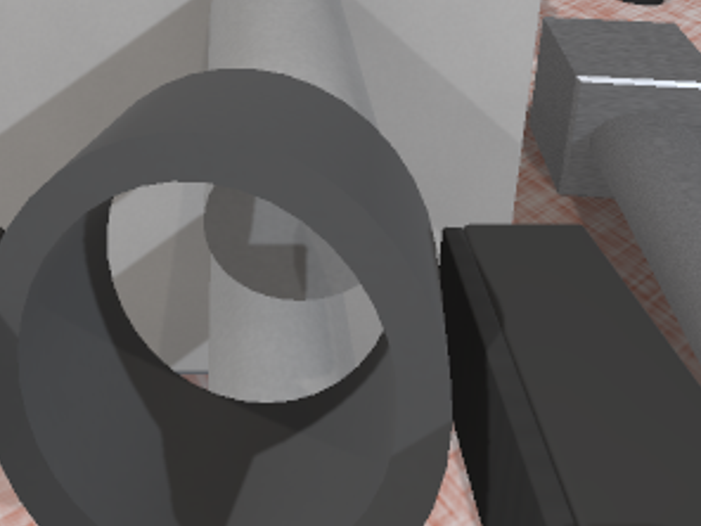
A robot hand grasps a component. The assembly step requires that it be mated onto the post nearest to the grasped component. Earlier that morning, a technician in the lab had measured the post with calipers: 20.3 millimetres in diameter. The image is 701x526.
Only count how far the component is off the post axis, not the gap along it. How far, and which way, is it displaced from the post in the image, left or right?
5.5 mm left

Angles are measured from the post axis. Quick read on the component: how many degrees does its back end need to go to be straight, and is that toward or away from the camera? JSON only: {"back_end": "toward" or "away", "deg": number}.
{"back_end": "away", "deg": 19}

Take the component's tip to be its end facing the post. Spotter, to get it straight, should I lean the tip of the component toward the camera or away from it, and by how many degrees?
Toward the camera, 19°

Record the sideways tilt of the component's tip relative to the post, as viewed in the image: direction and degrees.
Right, 10°

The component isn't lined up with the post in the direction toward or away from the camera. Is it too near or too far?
Too near

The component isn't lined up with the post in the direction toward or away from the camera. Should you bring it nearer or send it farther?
Farther
